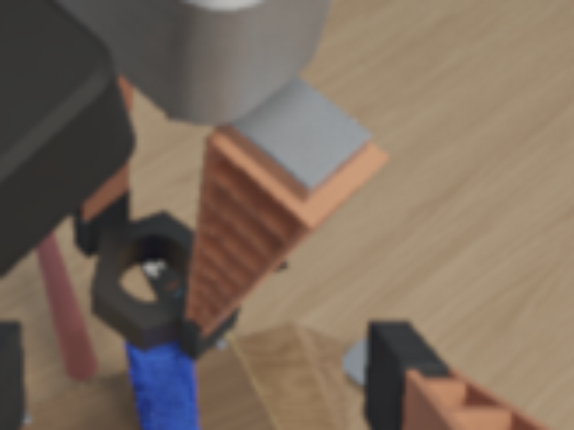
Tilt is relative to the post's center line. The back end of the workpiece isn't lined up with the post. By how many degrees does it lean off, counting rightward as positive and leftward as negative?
+4.9°
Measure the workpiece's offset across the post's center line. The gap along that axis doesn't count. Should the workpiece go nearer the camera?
Yes
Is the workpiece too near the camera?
No
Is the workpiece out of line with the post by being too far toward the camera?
No
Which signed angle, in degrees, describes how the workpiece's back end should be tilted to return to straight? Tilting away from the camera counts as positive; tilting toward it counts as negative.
+9.9°
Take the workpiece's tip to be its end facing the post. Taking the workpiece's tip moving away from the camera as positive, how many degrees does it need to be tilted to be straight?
-9.9°
